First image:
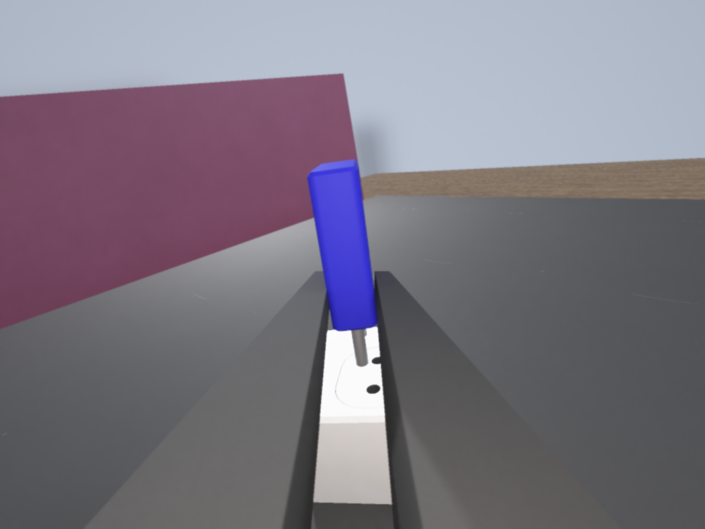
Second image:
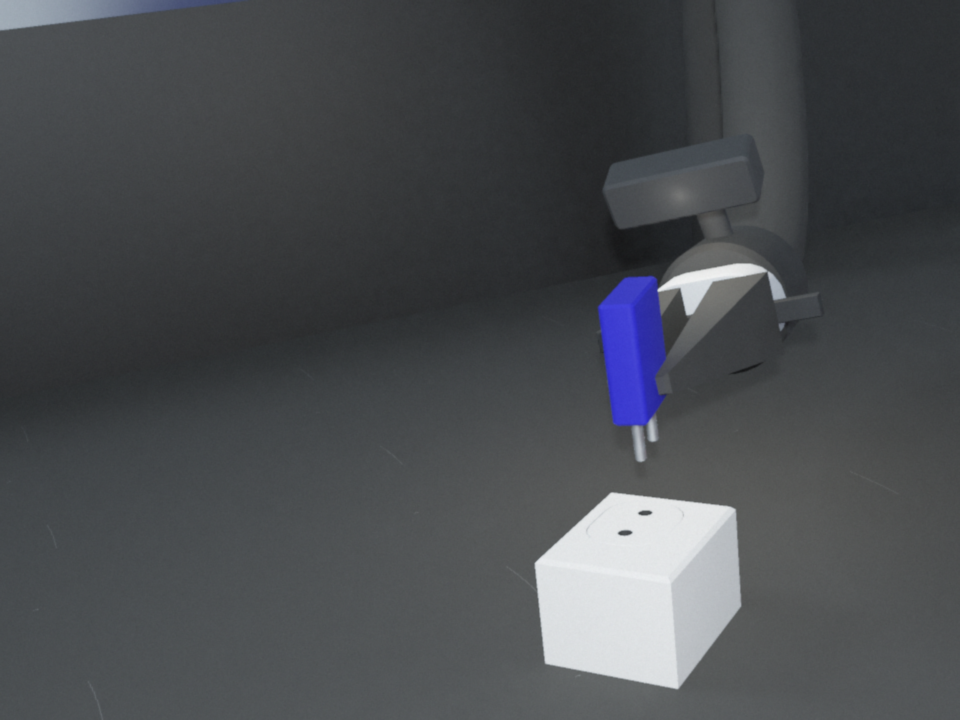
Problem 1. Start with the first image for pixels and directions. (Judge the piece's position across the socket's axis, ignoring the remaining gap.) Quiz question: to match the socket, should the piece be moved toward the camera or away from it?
Away from it
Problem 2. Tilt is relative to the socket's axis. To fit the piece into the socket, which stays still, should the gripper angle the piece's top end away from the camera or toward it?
Angle the top end 2 degrees toward the camera.
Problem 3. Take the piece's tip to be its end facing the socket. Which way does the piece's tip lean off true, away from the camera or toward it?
Toward
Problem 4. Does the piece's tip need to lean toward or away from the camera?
It needs to lean away from the camera.
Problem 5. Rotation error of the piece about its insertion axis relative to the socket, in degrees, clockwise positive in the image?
-9
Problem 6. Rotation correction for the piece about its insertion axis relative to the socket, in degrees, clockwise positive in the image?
+9
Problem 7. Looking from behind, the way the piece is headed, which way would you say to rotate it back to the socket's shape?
Clockwise.
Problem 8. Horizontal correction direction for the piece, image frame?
right
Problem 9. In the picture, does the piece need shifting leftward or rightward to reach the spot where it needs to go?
It needs shifting rightward.
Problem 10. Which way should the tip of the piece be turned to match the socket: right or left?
Right
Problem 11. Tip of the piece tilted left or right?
Left
